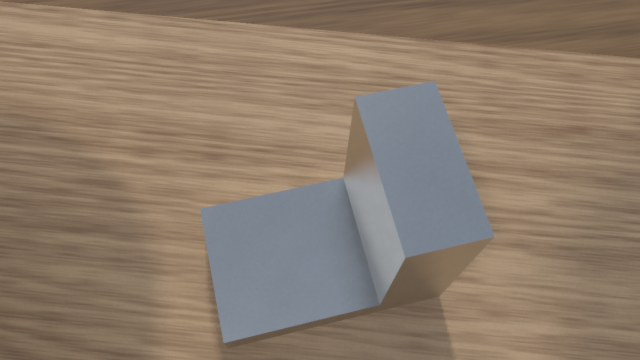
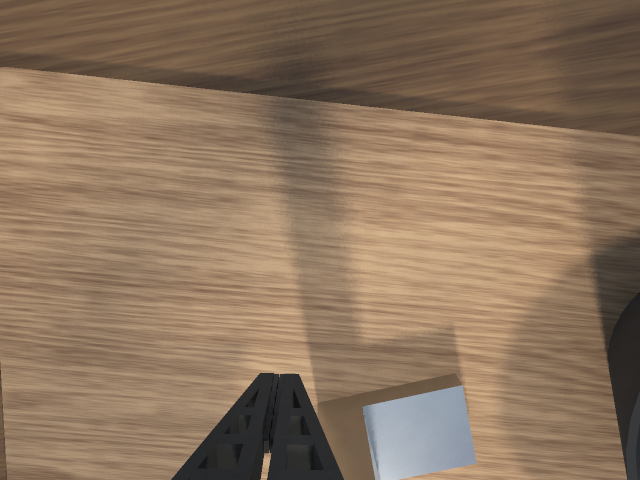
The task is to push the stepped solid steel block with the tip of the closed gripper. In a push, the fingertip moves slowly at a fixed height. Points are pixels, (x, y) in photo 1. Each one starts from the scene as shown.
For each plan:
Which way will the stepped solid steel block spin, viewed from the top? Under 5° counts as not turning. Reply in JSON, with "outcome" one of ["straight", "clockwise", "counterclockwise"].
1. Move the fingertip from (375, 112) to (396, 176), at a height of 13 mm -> {"outcome": "clockwise"}
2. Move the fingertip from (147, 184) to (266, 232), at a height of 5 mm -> {"outcome": "counterclockwise"}
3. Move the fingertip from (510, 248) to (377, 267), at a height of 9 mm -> {"outcome": "clockwise"}
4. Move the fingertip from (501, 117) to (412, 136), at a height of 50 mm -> {"outcome": "counterclockwise"}
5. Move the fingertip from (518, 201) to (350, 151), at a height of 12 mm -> {"outcome": "counterclockwise"}
